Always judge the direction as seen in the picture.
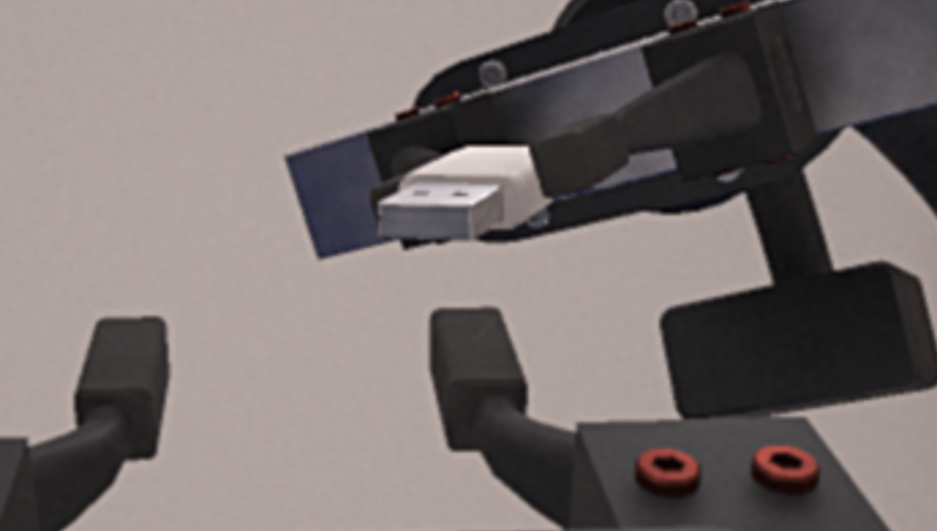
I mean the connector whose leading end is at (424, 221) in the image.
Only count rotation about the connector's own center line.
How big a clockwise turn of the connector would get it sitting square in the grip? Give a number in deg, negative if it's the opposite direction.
-16
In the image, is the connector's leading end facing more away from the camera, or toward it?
Toward
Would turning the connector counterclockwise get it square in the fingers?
Yes
